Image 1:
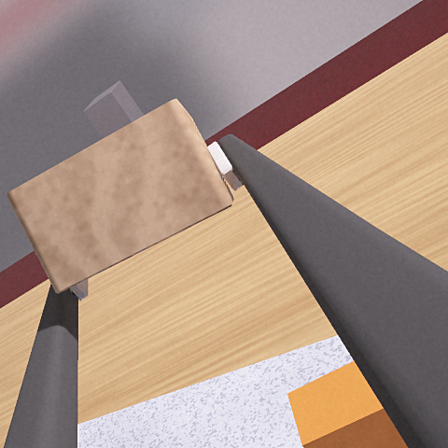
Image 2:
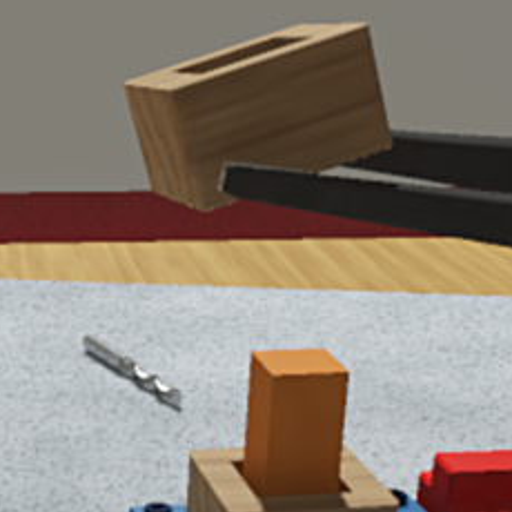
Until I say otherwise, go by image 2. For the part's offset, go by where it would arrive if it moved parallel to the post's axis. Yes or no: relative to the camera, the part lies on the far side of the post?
No

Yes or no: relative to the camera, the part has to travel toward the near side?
No

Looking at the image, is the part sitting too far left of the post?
Yes

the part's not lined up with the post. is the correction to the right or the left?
to the right

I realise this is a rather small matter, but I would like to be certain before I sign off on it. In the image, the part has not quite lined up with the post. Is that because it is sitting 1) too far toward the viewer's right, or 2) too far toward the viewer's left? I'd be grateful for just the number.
2

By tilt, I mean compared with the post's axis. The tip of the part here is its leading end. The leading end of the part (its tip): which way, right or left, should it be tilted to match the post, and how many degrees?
Left, 17°

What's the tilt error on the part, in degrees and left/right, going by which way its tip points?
17° right
